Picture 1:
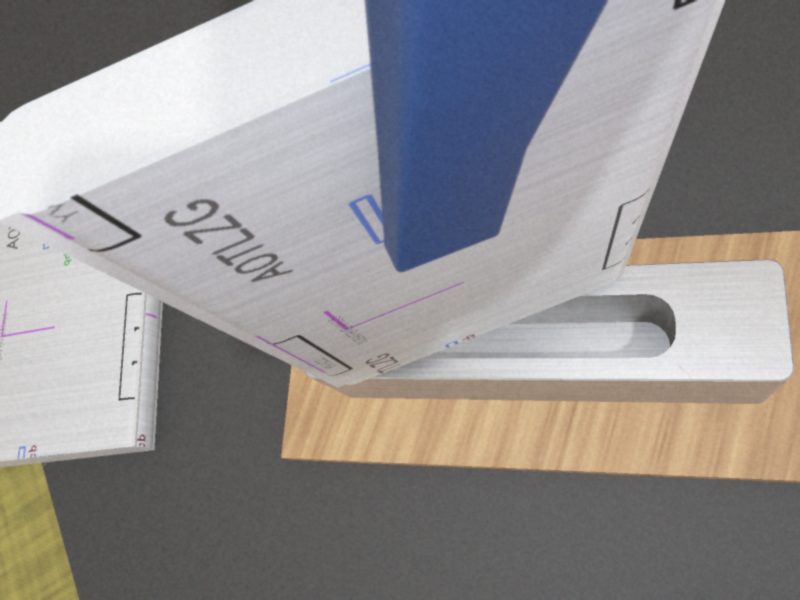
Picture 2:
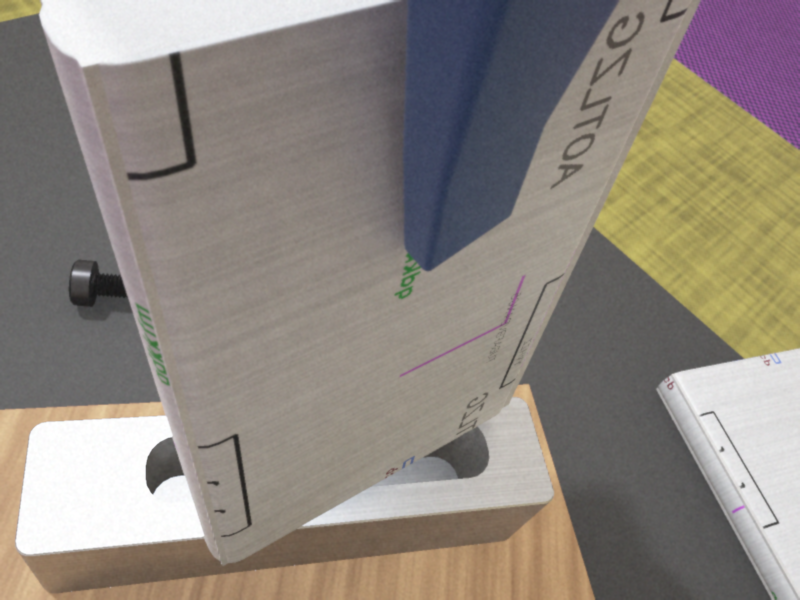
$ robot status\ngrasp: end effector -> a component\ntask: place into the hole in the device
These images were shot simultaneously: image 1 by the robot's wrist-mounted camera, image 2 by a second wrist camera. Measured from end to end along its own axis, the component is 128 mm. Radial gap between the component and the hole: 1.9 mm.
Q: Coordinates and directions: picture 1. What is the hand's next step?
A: Tilt the component's back end 6° left and 3° up in the image, pivoting on its tip. Twist it 23° clockwise, as seen from its back end. Move the component 8.4 mm right and 3.8 mm down in the image. Then slide it straight in.

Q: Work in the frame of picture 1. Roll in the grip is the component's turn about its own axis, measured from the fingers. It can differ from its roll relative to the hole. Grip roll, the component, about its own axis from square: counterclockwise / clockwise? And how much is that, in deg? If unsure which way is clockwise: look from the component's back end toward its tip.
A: Clockwise, 5°

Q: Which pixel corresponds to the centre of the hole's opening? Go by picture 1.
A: [505, 327]

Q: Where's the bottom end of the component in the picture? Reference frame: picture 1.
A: [471, 313]

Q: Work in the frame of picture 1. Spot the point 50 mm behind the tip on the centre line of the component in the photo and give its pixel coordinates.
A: [448, 255]

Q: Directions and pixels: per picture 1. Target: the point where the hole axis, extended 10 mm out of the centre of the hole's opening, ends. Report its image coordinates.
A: [498, 317]

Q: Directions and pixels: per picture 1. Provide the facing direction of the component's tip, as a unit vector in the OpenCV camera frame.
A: [0.19, 0.26, 0.95]

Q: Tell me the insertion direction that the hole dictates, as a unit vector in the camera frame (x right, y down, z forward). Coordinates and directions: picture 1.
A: [0.30, 0.30, 0.91]

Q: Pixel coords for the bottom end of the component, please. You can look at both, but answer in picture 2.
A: [366, 459]

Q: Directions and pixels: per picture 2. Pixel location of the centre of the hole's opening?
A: [328, 457]

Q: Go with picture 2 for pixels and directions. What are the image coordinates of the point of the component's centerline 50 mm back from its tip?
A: [384, 349]

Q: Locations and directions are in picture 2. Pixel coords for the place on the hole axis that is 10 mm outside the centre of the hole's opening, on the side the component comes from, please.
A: [334, 441]

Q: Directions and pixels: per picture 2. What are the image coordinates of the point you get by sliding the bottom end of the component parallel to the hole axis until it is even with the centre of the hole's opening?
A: [362, 466]

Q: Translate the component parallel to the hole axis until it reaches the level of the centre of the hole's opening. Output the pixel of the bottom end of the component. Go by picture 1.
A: [474, 317]
